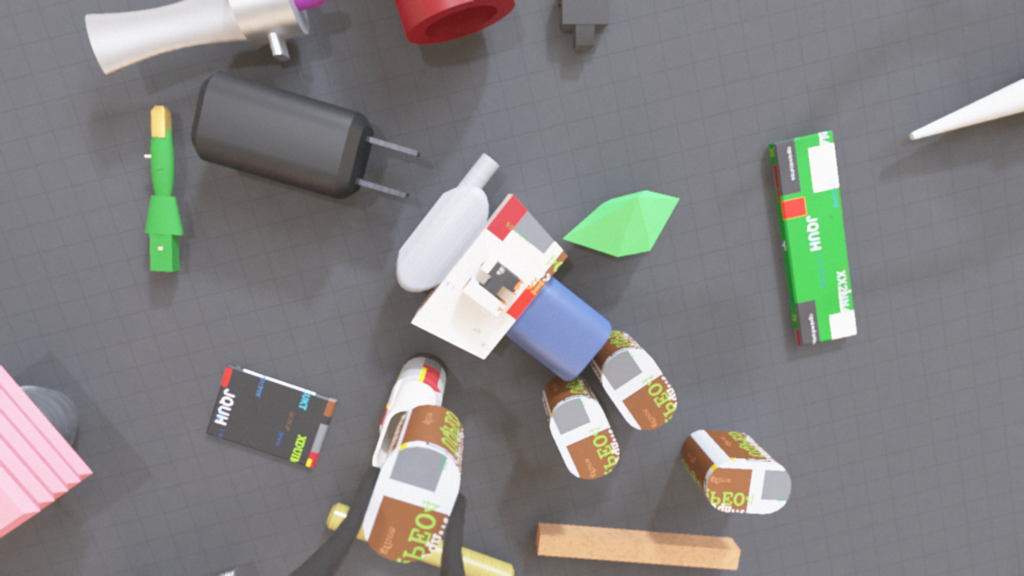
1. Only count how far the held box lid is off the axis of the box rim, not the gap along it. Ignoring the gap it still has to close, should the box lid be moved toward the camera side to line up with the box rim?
No
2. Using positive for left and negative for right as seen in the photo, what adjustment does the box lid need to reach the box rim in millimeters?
+6.0 mm
